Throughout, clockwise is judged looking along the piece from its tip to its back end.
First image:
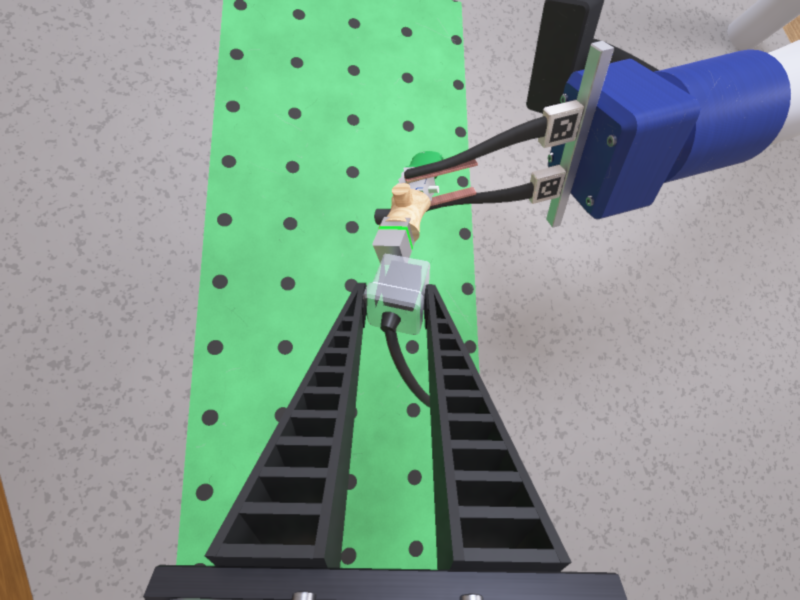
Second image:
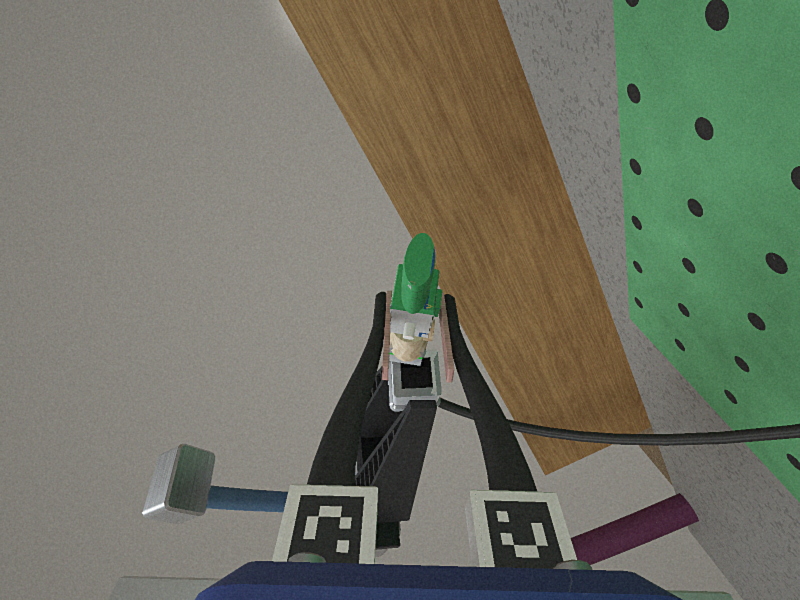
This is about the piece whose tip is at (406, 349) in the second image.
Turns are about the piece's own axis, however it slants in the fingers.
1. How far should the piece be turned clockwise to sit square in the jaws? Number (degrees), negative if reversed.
7.0

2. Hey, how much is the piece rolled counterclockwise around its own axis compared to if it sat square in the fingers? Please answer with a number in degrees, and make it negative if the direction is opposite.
7.0

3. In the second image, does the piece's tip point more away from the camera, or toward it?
Away
